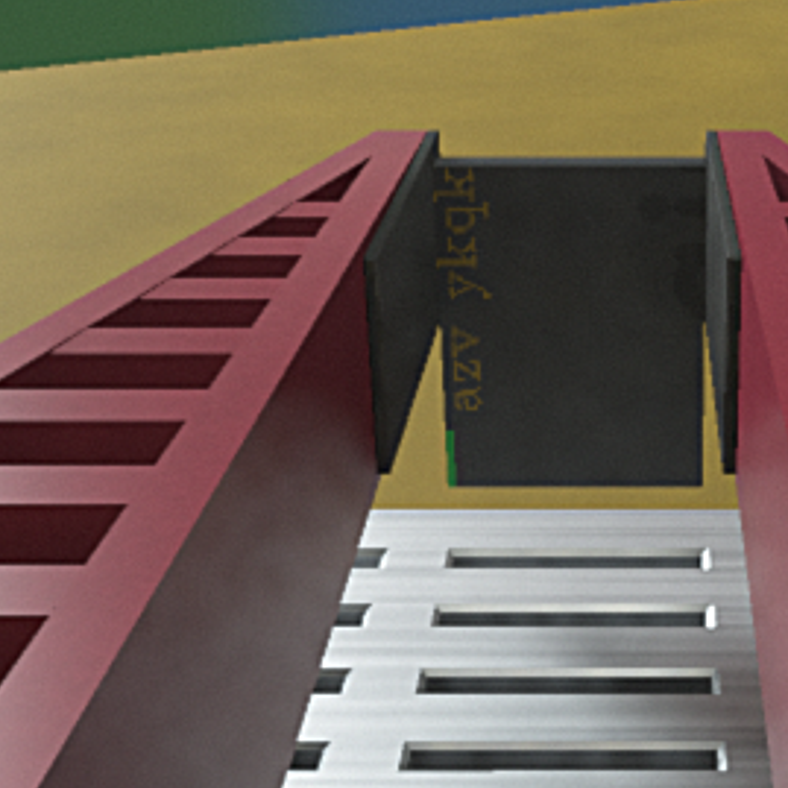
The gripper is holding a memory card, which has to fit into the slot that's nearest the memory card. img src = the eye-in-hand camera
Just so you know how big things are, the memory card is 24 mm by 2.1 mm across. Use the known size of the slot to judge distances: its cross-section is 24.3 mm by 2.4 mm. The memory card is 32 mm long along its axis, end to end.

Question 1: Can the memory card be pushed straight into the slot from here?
Yes. It's lined up and straight, so push it straight in.

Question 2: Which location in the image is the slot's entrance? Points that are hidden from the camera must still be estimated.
(577, 558)

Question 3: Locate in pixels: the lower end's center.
(575, 482)

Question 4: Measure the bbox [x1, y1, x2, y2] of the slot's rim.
[449, 551, 703, 565]

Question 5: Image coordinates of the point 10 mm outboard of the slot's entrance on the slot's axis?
(575, 466)

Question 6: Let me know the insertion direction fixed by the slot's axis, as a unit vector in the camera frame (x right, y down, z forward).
[0.00, 0.95, 0.31]

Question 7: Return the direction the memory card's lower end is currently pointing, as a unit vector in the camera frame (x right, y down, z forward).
[0.00, 0.95, 0.31]

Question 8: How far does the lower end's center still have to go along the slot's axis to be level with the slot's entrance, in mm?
8.3 mm

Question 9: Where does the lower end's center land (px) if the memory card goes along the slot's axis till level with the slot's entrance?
(576, 558)

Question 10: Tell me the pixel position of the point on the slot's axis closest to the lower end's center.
(575, 482)
